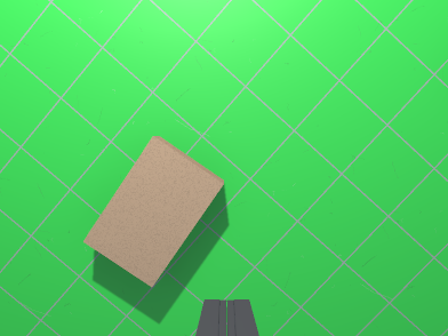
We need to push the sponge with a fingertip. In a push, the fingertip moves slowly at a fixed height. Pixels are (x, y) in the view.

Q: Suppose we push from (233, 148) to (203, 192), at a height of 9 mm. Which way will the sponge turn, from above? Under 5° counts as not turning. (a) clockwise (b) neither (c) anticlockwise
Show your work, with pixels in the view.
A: In the view, it goes mostly down.
The center of mass is at (155, 209).
The push's line passes right of the center of mass.
Pushing down, right of the center of mass, turns it clockwise.
Answer: a
